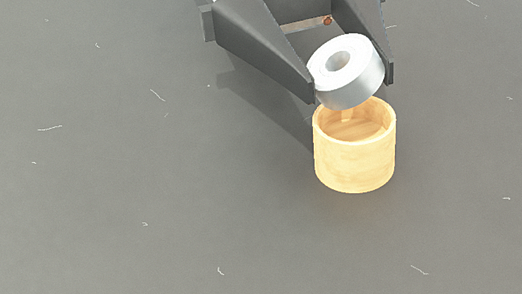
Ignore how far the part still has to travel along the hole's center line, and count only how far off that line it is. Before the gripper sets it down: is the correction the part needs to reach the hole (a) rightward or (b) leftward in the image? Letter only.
a

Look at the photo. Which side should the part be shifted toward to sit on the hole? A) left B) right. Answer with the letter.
B

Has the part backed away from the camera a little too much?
Yes

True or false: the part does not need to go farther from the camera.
True

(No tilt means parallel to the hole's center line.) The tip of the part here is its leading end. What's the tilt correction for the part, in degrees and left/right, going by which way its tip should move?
25.3° left

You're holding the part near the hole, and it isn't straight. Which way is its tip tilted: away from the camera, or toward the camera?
away
